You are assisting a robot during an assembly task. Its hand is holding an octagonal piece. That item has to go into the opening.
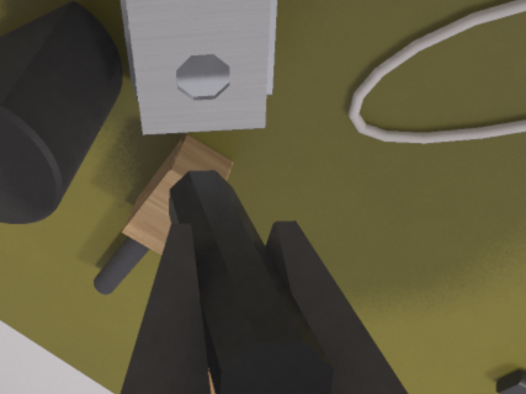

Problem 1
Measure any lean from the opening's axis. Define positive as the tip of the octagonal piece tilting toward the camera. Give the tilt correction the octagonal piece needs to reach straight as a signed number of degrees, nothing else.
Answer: 26
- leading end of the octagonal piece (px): (200, 201)
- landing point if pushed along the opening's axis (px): (203, 63)
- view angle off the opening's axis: 35°
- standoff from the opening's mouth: 43 mm
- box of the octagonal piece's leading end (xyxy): [168, 170, 232, 230]

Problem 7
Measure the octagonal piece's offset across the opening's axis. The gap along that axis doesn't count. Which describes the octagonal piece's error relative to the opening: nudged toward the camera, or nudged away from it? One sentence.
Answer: It's nudged toward the camera.
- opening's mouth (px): (203, 78)
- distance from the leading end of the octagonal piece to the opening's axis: 4 mm
